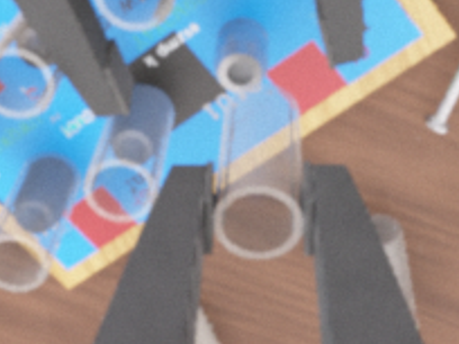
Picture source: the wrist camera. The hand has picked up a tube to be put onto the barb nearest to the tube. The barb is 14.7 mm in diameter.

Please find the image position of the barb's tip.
[240, 73]
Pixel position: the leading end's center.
[261, 115]
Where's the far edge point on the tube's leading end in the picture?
[260, 146]
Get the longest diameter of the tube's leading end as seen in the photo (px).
75 px
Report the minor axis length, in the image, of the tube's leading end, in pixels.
64 px
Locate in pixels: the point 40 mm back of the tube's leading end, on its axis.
[258, 213]
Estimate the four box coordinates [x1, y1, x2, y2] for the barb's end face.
[218, 53, 262, 93]
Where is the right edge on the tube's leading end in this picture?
[299, 116]
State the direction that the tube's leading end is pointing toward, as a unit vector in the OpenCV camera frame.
[0.05, -0.48, 0.88]
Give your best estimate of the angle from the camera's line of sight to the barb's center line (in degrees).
25°
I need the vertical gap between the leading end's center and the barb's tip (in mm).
15.1 mm
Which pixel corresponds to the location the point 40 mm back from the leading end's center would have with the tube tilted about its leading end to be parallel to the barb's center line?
[260, 205]
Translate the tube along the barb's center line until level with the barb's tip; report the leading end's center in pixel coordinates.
[262, 88]
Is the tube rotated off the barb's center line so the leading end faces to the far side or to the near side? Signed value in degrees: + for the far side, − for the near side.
-3
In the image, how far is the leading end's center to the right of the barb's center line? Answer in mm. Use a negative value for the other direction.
5.9
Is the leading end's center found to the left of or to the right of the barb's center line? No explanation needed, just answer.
right
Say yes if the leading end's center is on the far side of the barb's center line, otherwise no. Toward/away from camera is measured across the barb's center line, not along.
yes
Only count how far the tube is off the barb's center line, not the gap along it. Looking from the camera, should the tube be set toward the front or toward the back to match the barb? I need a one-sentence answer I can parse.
It should be set toward the front.
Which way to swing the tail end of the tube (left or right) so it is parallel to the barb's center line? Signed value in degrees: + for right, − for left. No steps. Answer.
1
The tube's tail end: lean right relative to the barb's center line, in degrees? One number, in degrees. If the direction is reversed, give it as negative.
-1
